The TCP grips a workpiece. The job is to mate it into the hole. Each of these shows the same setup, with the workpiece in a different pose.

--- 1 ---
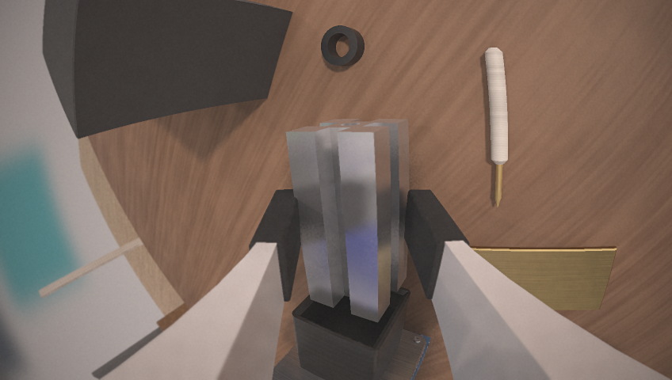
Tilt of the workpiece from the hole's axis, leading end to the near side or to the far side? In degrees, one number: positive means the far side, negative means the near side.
-2
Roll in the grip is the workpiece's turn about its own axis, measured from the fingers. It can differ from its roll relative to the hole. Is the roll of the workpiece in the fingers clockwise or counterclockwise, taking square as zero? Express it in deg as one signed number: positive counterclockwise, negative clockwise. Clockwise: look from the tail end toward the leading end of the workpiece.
-31
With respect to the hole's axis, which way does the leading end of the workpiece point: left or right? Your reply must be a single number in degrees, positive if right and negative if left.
5
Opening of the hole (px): [354, 303]
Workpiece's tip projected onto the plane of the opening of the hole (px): [359, 294]
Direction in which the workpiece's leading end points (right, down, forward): [0.08, 0.94, 0.34]

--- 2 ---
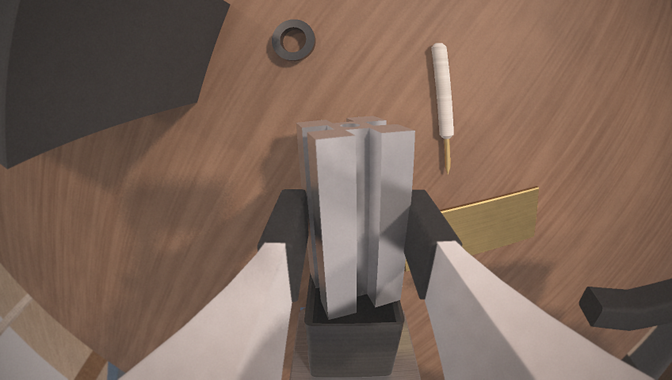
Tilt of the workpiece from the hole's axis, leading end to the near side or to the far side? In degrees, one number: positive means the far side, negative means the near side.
1
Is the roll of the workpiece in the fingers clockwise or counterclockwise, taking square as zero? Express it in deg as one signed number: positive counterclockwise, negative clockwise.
17
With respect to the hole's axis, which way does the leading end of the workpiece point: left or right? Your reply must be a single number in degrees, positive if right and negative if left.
2
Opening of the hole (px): [353, 292]
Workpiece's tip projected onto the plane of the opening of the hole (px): [352, 287]
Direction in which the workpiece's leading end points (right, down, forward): [0.04, 0.92, 0.40]

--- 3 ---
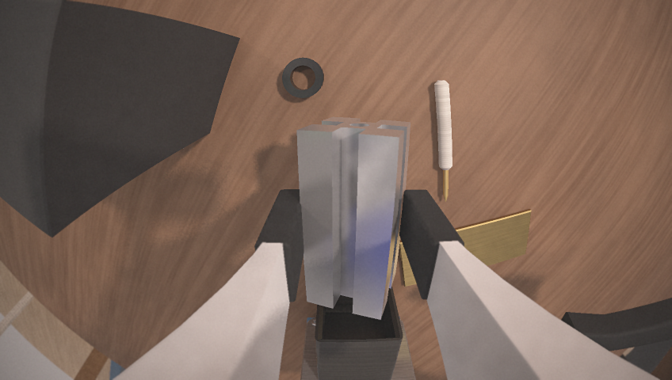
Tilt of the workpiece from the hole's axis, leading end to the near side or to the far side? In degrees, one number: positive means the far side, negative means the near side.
-1
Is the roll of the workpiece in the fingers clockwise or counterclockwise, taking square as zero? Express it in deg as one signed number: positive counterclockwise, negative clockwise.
-20
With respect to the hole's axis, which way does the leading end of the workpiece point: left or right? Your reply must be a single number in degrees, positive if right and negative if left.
0
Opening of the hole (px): [357, 310]
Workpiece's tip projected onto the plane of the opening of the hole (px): [352, 314]
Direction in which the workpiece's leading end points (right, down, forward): [0.00, 0.92, 0.38]
